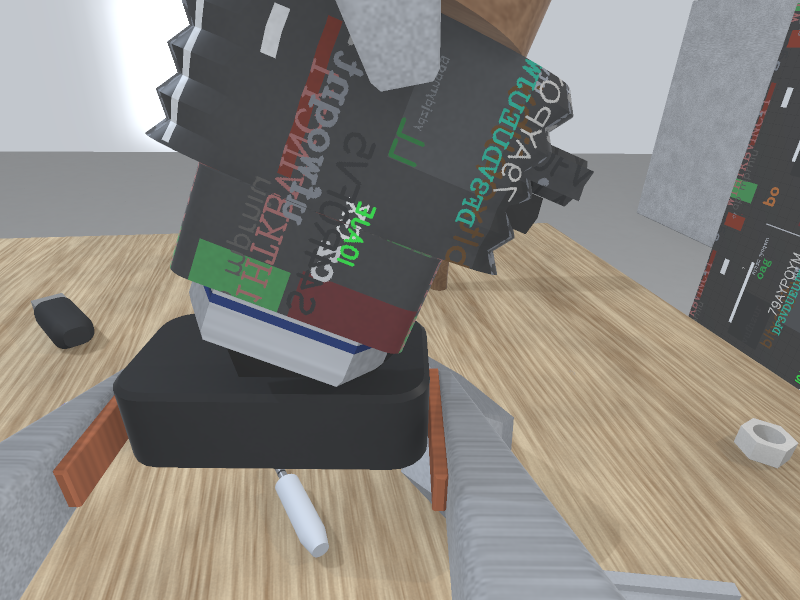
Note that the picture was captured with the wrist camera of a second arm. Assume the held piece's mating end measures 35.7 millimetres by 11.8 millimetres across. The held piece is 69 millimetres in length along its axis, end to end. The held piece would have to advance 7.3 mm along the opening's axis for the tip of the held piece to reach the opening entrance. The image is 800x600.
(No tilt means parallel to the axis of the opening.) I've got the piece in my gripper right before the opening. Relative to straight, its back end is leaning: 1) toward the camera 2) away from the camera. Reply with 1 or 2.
2
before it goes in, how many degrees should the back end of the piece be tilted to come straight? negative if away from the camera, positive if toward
+4°
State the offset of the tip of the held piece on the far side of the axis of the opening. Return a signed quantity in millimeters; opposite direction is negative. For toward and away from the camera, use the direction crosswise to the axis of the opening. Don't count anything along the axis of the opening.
-7.3
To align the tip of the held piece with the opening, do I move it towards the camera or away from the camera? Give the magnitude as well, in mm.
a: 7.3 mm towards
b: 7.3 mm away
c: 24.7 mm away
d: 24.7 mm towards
b
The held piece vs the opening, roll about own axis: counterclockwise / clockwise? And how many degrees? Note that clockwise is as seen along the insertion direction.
0°
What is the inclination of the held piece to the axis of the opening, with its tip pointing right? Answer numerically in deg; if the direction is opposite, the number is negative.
-24
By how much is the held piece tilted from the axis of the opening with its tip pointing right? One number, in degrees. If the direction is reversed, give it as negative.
-24
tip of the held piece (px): (278, 349)
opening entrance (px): (309, 358)
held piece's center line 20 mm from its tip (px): (319, 237)
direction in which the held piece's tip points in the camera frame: [-0.38, 0.88, 0.27]
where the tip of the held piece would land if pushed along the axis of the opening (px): (283, 385)
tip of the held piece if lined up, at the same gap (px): (306, 324)
